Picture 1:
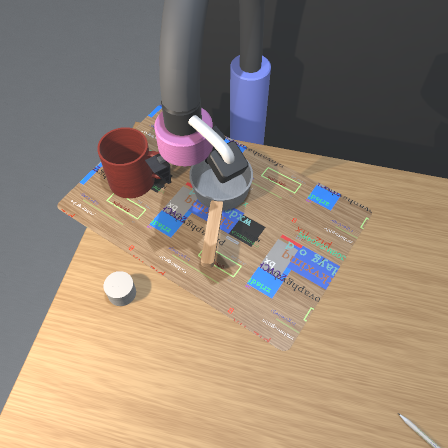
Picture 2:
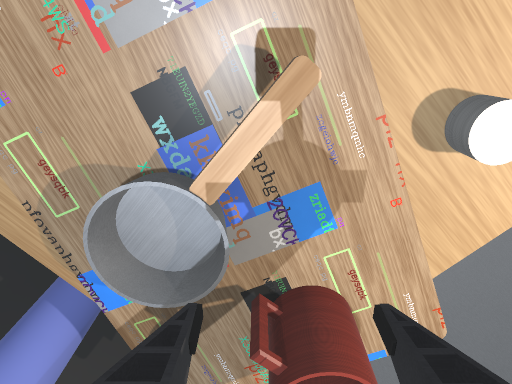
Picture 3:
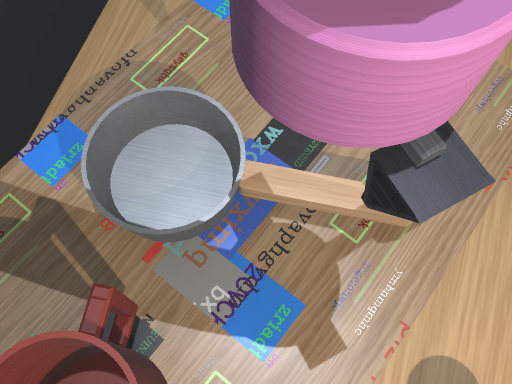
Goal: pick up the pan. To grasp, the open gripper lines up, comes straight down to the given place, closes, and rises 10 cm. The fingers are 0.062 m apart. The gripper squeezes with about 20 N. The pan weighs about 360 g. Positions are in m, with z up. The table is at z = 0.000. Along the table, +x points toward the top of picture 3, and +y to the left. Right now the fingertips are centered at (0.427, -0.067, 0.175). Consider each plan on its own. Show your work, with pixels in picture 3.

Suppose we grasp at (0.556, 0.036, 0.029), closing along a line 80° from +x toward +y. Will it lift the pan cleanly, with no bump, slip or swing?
Open fingertips: (124, 72) and (200, 84)
Their height above the table: 0.029 m
Way in: clear.
Between the pads: nothing. They close 0.011 m to the side of it.
Answer: No

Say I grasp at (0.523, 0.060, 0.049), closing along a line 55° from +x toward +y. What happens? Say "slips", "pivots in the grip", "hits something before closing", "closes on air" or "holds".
Open fingertips: (89, 80) and (154, 122)
Their height above the table: 0.049 m
Way in: clear.
Between the pads: nothing. They close 0.007 m short of it.
Answer: closes on air
